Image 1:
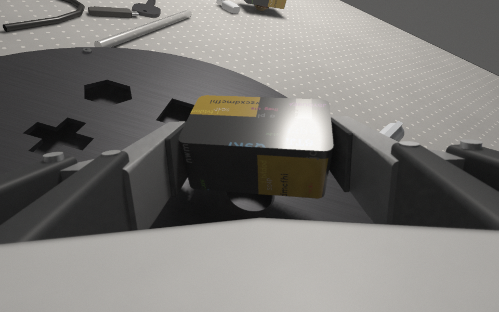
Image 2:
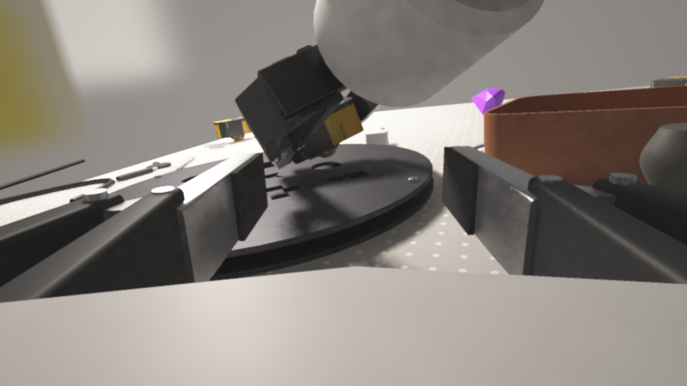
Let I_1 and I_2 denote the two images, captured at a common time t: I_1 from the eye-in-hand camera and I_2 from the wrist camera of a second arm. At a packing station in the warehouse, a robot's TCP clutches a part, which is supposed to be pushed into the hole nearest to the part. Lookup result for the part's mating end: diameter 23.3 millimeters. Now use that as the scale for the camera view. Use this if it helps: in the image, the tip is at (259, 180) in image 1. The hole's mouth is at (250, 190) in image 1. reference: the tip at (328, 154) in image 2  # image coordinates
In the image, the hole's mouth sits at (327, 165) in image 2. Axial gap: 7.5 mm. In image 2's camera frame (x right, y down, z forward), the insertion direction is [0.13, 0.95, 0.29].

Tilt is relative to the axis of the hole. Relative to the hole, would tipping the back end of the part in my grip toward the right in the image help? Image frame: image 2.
Yes
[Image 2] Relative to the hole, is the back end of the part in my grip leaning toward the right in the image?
No
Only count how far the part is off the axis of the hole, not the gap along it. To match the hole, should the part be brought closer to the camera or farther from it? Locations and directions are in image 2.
Closer
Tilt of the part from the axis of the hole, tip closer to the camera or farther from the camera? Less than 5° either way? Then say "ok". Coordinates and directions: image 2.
Farther
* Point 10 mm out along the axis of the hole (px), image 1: (255, 176)
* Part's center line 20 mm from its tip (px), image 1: (258, 148)
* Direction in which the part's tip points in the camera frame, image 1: [0.04, 0.75, 0.66]
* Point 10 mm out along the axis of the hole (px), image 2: (325, 152)
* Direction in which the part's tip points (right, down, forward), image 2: [0.35, 0.84, 0.41]
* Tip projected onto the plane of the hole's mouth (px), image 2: (330, 164)
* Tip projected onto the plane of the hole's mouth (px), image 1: (255, 191)
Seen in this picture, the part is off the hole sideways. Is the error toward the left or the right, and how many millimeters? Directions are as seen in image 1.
Toward the right, 3 mm
